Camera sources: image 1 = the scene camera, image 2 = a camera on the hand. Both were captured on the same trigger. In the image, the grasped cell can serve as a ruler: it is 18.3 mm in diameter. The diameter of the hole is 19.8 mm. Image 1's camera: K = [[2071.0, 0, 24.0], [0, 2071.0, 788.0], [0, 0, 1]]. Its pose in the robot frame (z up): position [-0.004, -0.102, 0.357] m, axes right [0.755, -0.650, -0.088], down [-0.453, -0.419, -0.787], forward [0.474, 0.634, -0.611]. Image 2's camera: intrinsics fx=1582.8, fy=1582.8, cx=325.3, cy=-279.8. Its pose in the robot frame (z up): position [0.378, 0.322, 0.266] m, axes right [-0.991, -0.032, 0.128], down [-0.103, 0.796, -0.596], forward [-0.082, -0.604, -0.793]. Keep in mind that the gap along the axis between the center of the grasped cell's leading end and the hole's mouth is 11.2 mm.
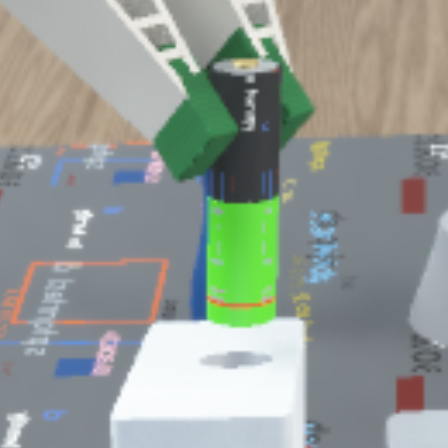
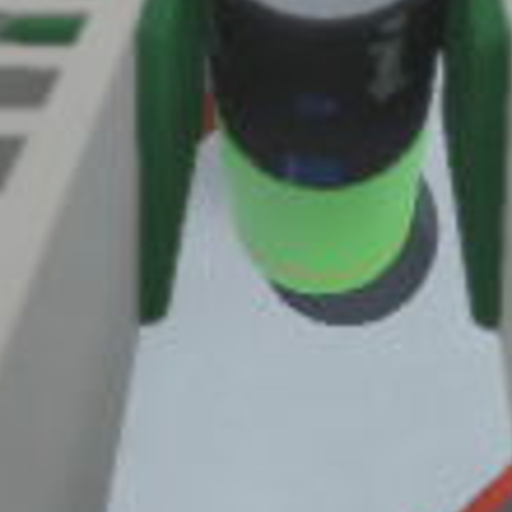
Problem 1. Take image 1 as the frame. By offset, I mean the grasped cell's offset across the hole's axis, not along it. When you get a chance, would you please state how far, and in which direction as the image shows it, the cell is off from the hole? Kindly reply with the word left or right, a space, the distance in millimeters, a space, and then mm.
right 1.7 mm
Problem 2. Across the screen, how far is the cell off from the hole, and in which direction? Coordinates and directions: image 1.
1.7 mm to the right
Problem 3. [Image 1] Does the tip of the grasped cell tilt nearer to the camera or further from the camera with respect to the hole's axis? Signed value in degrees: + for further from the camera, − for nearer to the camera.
7
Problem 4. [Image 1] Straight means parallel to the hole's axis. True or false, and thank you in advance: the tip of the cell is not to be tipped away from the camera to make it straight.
True
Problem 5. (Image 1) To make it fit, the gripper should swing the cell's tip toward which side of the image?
Right
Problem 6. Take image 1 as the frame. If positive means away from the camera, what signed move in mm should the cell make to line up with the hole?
-1.0 mm
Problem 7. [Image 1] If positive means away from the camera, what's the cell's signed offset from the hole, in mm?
+1.0 mm
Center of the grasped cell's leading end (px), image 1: (241, 317)
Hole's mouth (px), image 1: (235, 359)
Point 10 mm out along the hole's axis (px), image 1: (234, 322)
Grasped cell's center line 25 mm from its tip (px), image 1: (242, 224)
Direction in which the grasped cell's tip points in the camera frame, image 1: [0.04, 0.86, 0.51]
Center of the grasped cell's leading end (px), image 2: (321, 201)
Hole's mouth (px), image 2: (345, 227)
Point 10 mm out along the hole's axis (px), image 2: (340, 209)
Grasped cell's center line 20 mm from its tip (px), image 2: (322, 133)
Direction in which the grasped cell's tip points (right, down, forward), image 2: [-0.01, 0.56, 0.83]
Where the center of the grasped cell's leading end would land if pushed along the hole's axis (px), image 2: (328, 222)
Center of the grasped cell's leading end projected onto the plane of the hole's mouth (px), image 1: (241, 358)
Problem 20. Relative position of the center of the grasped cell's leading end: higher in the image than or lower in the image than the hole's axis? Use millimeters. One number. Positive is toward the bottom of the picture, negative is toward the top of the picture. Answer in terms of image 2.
-0.6
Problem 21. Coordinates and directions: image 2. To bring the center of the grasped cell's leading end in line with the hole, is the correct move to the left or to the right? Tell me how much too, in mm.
Right, 1.9 mm
